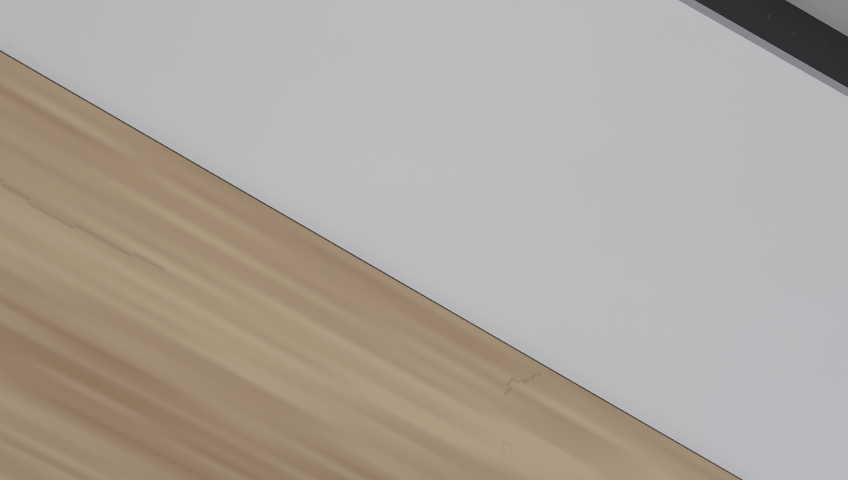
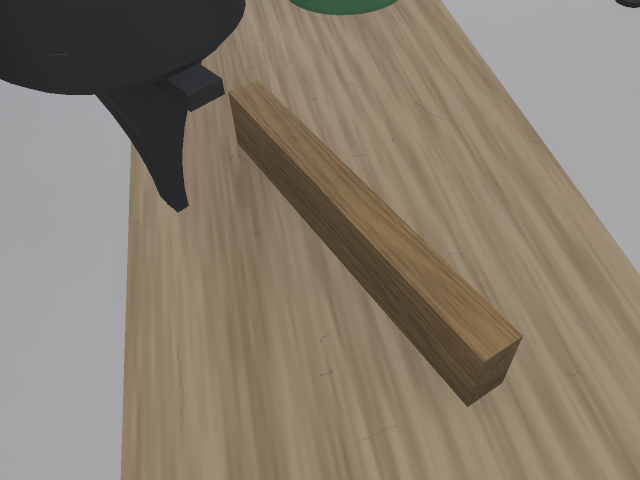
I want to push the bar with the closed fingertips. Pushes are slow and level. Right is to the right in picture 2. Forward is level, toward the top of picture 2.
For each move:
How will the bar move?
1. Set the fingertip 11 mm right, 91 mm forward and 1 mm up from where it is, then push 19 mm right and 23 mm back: It slides along with almost no turn.
